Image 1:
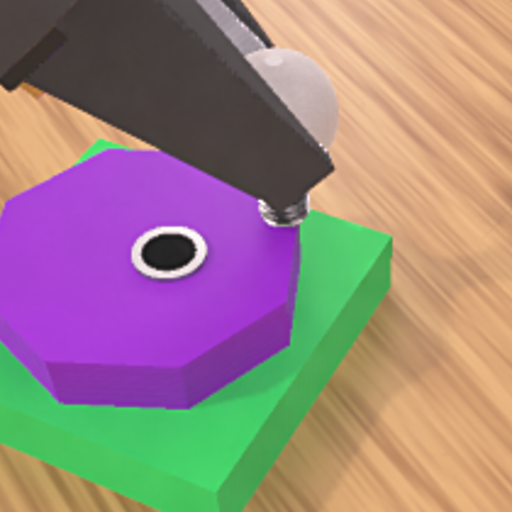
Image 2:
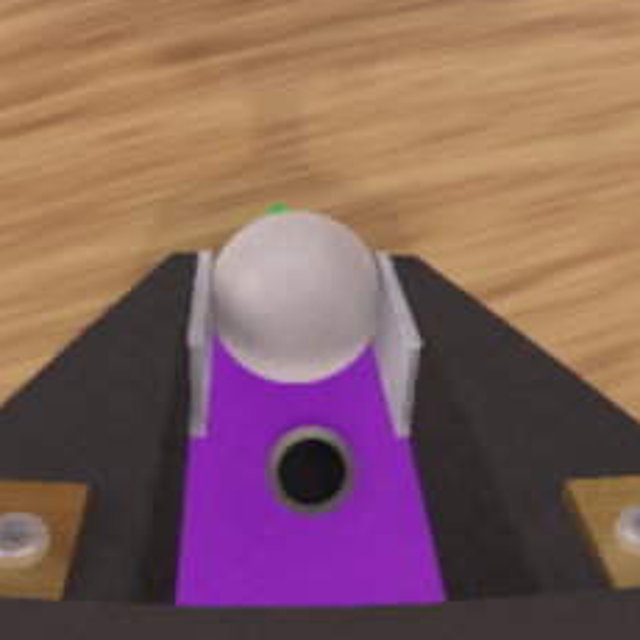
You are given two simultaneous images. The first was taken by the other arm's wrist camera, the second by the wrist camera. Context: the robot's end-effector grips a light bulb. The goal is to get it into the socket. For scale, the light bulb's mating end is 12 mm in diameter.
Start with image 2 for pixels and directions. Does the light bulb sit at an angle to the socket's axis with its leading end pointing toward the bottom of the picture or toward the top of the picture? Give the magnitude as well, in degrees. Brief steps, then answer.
Leading end at (286, 318)
30 mm back along its center line: (296, 294)
If it were straight, that would be at (296, 294)
The difference has a component of 0.0 px toward the top of the picture
At about 6.46 px/mm, that's 0.0 / 6.46 = 0.0 mm
Its back end leans asin(0.0 / 30) = 0° that way
=> 0°
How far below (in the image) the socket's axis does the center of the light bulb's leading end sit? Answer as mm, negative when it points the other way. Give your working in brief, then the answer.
Leading end at (286, 318), socket at (311, 471)
Gap along the axis ≈ 0.2 mm
Pushed straight in, it lands at (286, 318)
Its miss has a component of 153.4 px toward the top of the picture
Scale that way ≈ 5.3 px/mm
Offset = 153.4 / 5.3 = 28.9 mm
=> -28.9
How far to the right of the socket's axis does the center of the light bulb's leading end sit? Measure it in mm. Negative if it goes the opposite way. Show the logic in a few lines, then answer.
Leading end at (286, 318), socket at (311, 471)
Gap along the axis ≈ 0.2 mm
Pushed straight in, it lands at (286, 318)
Its miss has a component of 24.5 px to the left
Scale that way ≈ 5.32 px/mm
Offset = 24.5 / 5.32 = 4.6 mm
=> -4.6
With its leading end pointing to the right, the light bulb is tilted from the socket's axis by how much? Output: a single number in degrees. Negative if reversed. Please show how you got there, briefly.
Leading end at (286, 318)
30 mm back along its center line: (296, 294)
If it were straight, that would be at (296, 294)
The difference has a component of 0.0 px to the left
At about 6.55 px/mm, that's 0.0 / 6.55 = 0.0 mm
Its back end leans asin(0.0 / 30) = 0° that way
=> 0
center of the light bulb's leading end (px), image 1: (285, 211)
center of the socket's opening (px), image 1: (168, 251)
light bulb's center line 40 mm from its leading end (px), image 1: (273, 63)
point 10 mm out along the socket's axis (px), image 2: (316, 475)
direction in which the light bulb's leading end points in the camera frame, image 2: [0.00, 0.13, 0.99]
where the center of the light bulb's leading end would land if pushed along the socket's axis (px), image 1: (285, 212)
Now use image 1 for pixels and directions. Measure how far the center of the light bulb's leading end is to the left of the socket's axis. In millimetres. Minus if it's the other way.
-27.9
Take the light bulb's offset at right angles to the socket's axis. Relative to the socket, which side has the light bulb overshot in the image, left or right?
Right
